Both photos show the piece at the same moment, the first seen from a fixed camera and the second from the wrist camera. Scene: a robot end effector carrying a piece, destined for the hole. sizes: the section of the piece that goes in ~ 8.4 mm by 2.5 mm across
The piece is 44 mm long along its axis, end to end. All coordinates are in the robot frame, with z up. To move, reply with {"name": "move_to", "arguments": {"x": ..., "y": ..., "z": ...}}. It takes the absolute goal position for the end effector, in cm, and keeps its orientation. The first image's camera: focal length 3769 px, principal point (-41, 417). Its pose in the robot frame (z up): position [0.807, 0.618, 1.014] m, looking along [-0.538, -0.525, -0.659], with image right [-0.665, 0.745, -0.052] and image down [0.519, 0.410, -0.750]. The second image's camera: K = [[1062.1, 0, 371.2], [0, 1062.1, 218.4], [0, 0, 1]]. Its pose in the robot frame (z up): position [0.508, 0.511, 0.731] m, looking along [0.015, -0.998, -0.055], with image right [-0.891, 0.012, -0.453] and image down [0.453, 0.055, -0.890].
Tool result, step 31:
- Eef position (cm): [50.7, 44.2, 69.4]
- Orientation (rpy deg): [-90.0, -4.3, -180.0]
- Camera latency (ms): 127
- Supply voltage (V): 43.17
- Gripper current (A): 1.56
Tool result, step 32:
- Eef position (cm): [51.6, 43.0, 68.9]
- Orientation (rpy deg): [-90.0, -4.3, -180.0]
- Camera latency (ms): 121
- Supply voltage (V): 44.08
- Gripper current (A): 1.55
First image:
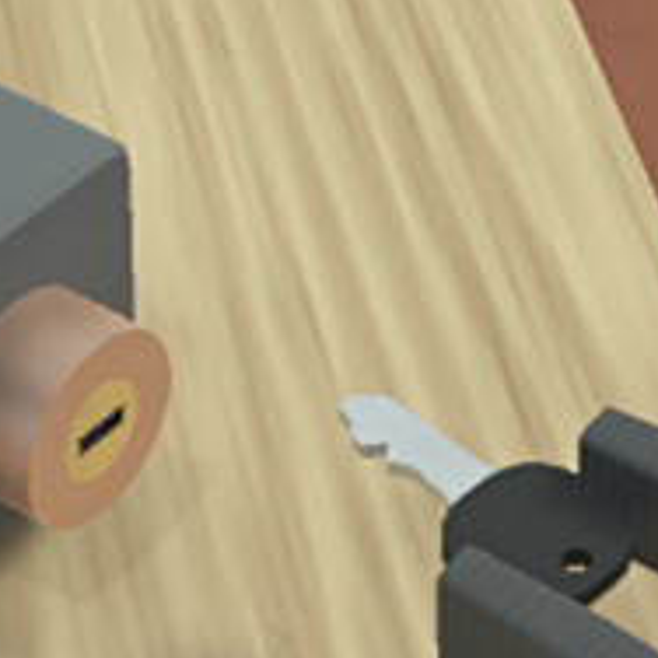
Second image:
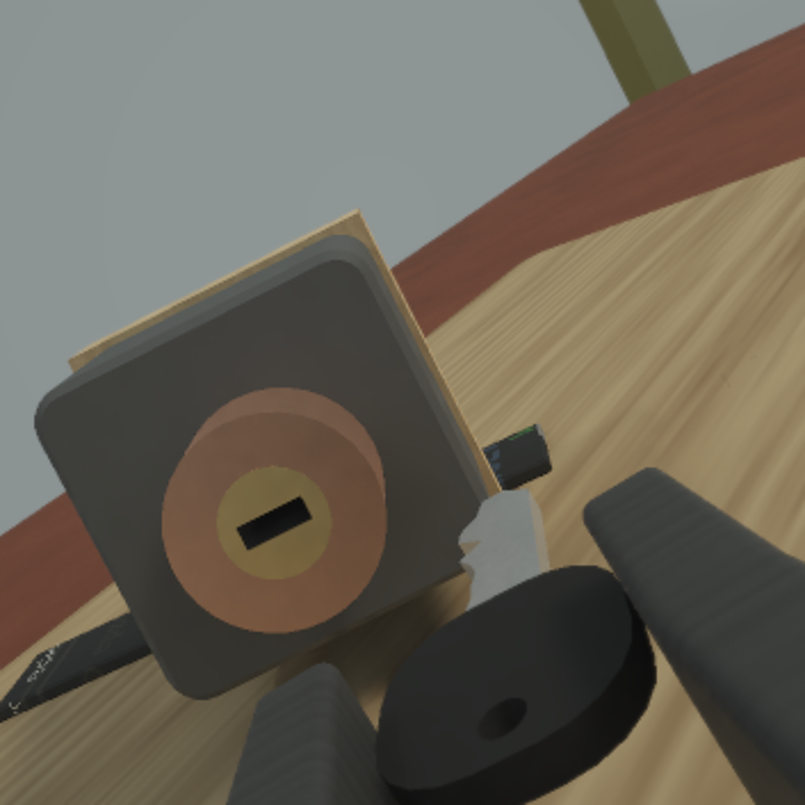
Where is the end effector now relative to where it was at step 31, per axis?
[0.9, -1.2, -0.5]
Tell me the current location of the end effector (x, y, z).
[51.6, 43.0, 68.9]
